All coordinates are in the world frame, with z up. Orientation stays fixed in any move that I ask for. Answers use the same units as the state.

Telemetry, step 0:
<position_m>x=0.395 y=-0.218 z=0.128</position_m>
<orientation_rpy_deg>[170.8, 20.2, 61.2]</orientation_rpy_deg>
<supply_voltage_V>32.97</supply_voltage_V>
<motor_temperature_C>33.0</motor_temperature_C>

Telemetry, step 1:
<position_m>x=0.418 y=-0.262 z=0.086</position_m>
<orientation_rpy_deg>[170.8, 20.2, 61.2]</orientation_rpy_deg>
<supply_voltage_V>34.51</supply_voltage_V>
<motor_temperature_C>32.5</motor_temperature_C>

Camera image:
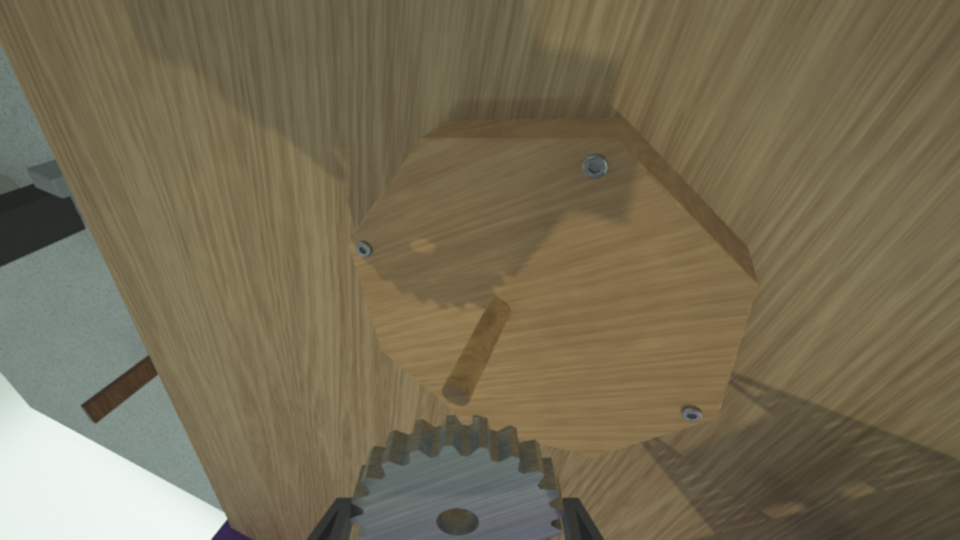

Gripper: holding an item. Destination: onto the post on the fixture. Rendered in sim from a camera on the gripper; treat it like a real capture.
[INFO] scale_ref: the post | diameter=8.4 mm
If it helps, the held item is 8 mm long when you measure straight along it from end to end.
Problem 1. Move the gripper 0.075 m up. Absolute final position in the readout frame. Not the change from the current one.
x=0.418 y=-0.262 z=0.161
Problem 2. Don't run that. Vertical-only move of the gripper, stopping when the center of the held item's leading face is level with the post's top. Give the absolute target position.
x=0.418 y=-0.262 z=0.064
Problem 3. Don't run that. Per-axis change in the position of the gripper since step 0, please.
x=0.023 y=-0.044 z=-0.042
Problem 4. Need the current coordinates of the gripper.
x=0.418 y=-0.262 z=0.086
